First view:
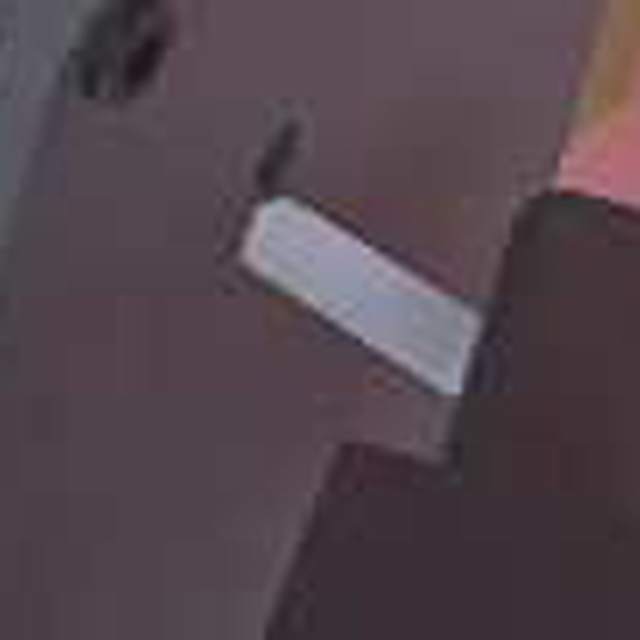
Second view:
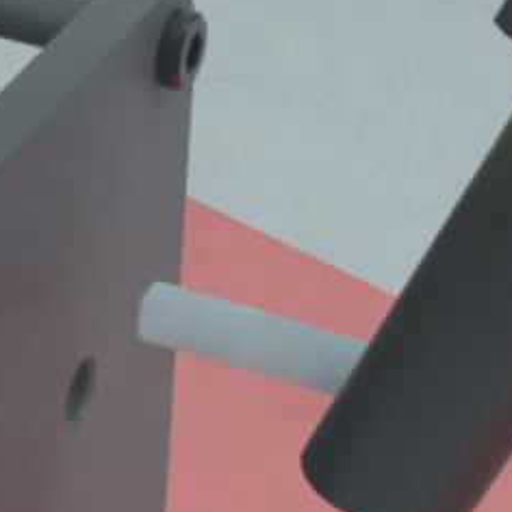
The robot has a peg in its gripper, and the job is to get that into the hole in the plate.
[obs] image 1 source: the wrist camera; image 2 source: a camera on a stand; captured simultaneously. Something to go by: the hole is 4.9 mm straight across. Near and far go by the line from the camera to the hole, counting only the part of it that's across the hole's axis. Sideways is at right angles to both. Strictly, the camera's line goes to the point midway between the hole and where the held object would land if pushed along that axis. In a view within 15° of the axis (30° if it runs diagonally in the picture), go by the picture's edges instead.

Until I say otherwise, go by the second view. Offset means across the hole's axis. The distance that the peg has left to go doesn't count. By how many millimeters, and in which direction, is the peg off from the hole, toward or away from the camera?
5 mm toward the camera
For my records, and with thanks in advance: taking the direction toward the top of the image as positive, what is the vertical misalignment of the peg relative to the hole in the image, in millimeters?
+7 mm
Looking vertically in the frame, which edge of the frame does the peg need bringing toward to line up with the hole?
The bottom edge
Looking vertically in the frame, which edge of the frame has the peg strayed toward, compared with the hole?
The top edge
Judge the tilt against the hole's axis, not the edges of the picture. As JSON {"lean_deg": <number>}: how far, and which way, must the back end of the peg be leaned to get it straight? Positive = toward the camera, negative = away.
{"lean_deg": -3}
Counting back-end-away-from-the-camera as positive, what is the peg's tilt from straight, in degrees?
-3 degrees
